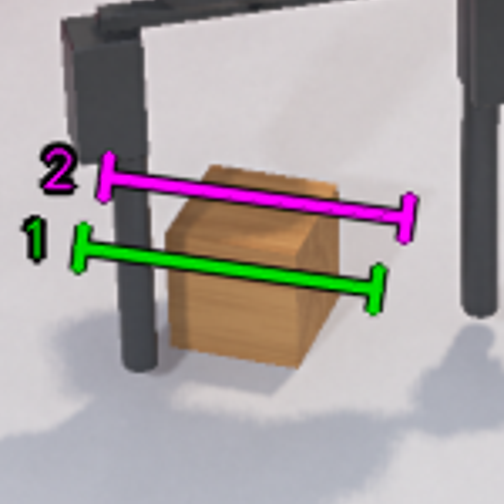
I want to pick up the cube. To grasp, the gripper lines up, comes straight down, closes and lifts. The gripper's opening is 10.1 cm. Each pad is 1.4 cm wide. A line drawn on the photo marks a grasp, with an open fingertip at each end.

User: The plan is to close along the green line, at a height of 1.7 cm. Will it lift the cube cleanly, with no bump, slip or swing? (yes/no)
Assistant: yes
